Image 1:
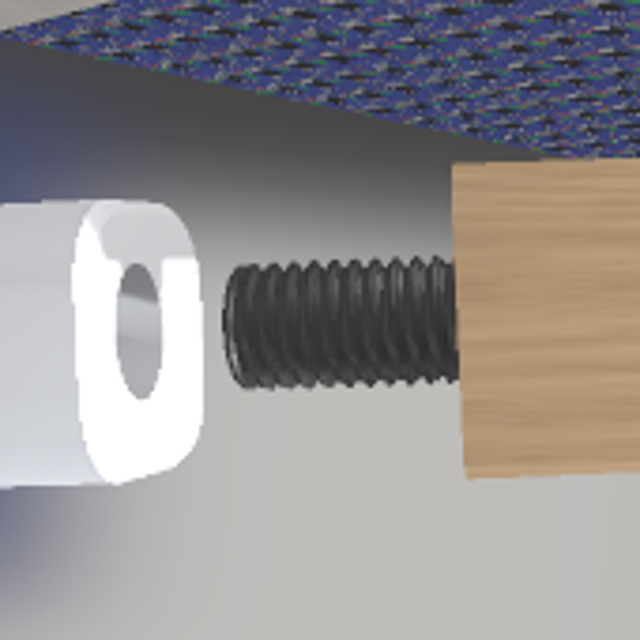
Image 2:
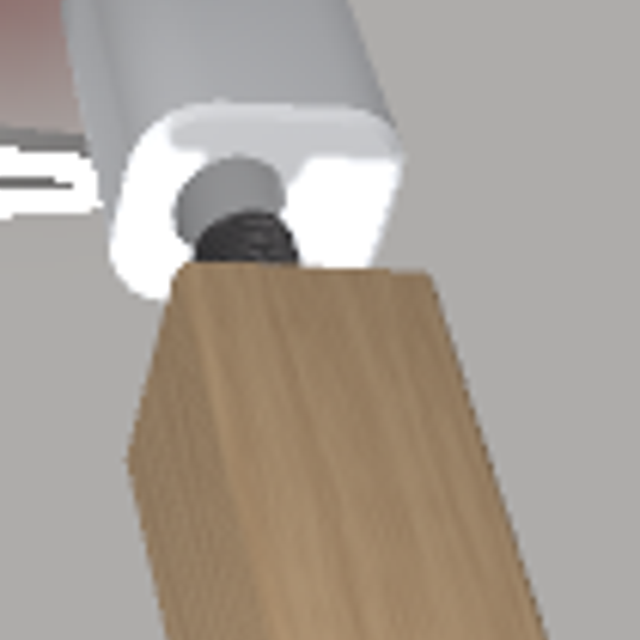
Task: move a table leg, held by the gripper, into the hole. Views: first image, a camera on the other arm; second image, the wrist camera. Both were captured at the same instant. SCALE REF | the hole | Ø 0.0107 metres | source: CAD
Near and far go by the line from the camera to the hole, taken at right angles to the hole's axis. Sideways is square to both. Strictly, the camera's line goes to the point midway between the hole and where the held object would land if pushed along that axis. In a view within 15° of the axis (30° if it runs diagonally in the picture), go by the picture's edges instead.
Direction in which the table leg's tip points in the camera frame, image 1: [-0.99, 0.04, 0.15]
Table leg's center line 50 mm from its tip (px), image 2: (336, 604)
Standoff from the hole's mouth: 8.2 mm
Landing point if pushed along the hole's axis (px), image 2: (228, 206)
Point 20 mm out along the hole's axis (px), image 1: (391, 321)
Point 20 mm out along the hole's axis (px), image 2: (261, 327)
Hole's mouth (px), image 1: (139, 331)
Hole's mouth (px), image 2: (228, 206)
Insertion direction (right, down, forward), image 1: [-0.99, 0.04, 0.15]
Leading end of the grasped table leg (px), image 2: (241, 254)
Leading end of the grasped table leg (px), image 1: (241, 327)
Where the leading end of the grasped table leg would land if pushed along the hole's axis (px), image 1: (139, 331)
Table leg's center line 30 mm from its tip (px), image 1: (628, 312)

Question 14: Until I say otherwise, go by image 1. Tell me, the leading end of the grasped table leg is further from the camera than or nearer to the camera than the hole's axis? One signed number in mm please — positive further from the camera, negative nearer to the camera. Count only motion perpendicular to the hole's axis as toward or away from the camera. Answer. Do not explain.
0.0

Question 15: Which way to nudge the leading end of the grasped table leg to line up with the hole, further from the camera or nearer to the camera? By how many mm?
0.0 mm
